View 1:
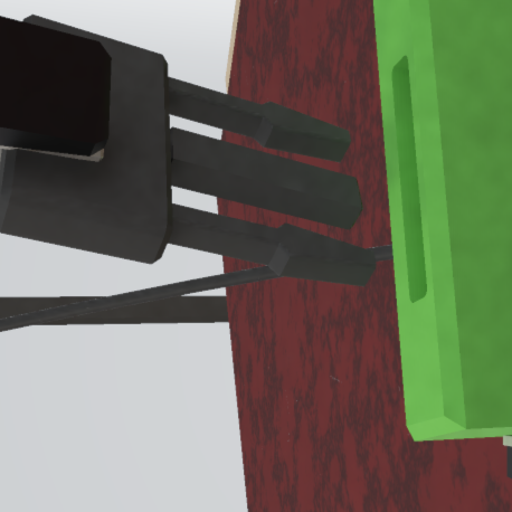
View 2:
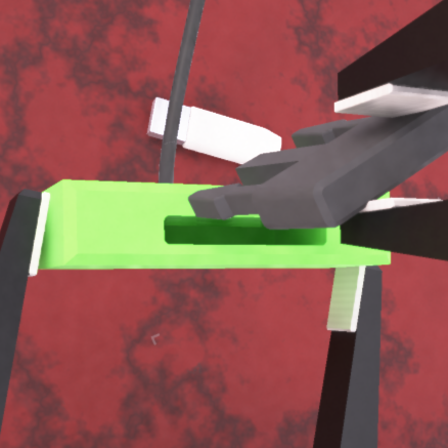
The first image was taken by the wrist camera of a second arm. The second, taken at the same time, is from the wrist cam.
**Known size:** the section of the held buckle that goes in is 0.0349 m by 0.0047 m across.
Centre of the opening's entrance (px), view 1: x=408, y=178
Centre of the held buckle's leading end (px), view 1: x=355, y=204
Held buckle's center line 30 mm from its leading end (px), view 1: x=157, y=152
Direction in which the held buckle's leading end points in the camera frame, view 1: [0.85, 0.18, 0.49]
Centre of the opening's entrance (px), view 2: x=248, y=231
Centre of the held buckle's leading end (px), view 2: x=251, y=171
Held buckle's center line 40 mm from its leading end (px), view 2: x=374, y=157
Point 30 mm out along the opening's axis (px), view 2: x=309, y=220
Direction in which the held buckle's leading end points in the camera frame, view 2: [-0.59, -0.04, 0.81]
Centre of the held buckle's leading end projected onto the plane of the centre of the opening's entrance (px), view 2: x=245, y=173
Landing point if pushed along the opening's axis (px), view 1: x=376, y=205
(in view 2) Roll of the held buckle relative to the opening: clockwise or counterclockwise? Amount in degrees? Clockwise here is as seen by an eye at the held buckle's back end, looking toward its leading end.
Counterclockwise, 30°
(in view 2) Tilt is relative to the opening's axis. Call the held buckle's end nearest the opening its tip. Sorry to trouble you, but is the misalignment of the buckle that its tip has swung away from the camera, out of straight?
No
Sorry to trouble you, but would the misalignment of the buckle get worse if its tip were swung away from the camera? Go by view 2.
No
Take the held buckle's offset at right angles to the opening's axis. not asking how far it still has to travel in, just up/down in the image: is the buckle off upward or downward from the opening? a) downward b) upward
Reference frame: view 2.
b
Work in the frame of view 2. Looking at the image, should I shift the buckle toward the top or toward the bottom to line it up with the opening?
Shift it toward the bottom of the image.
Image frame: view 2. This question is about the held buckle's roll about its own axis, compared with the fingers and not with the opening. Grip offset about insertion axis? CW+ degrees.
-30°
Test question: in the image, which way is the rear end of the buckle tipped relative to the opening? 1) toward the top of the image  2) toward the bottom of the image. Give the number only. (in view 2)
2
